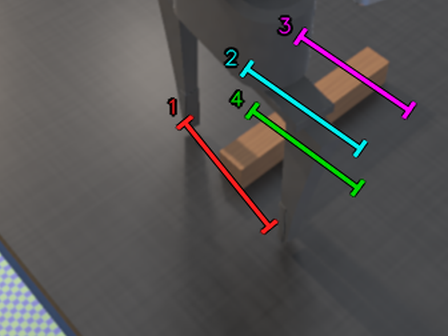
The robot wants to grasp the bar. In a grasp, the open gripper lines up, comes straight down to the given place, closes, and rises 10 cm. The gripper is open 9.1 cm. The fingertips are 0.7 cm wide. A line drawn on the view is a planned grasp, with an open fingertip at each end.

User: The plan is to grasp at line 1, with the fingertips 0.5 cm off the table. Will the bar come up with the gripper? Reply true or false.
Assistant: true
